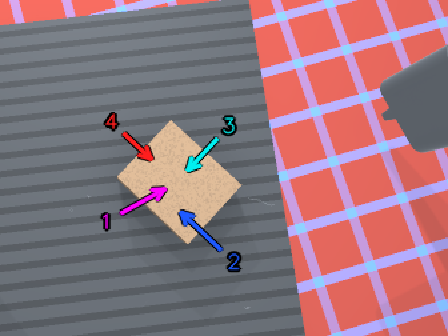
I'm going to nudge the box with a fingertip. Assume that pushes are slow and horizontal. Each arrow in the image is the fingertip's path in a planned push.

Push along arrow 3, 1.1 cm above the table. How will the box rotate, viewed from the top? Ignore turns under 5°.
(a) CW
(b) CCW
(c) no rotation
c
